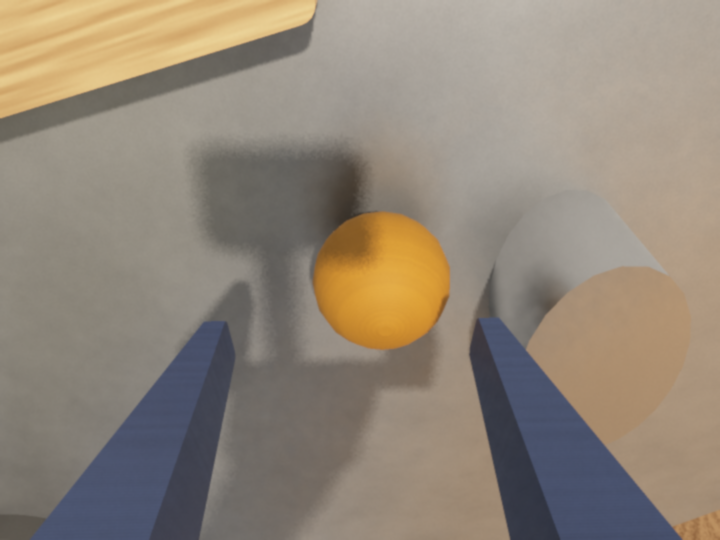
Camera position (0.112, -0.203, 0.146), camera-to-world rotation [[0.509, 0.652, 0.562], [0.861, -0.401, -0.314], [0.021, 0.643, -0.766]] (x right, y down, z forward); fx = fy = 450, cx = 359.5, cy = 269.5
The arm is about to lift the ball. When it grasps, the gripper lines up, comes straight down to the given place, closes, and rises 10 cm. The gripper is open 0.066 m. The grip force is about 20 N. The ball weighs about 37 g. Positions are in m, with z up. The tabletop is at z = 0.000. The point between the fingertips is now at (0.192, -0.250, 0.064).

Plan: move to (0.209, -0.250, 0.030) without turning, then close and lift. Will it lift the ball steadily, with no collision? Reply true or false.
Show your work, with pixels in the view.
Open fingertips: (283, 292) and (470, 289)
Their height above the table: 0.030 m
Way in: clear.
The fingers overlap it by 0.019 m from their tips.
Width at the pads: 0.047 m
Once gripped, the pads press on it about 10° from head-on.
Weight: about 37 g
Center of mass: (381, 280), 0.001 m horizontally from the middle of where it's gripped
The pads can hold that.
Answer: true

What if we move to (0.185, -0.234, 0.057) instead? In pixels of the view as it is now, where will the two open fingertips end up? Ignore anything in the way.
(265, 281) and (514, 278)

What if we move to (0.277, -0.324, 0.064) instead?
(231, 510) and (385, 507)

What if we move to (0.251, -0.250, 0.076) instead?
(346, 470) and (547, 466)
